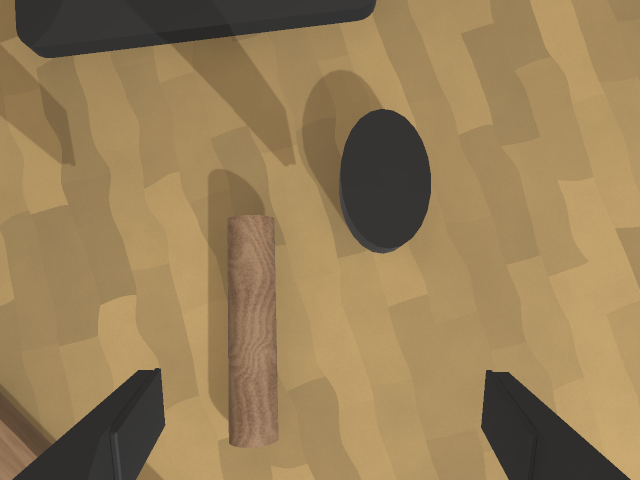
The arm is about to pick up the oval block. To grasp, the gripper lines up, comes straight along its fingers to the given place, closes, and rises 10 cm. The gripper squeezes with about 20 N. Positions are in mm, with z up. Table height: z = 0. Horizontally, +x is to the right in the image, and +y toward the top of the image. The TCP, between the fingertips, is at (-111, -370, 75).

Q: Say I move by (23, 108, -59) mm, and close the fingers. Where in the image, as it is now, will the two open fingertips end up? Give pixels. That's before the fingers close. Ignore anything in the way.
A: (277, 96) and (479, 96)

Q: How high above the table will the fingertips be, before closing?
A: 17 mm

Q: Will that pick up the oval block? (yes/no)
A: no

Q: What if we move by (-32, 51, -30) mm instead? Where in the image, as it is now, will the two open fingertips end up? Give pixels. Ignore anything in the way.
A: (104, 223) and (350, 224)

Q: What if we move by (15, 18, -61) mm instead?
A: (255, 317) and (468, 318)

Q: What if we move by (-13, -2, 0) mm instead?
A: (113, 405) and (432, 407)

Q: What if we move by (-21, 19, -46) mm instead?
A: (151, 315) and (381, 316)
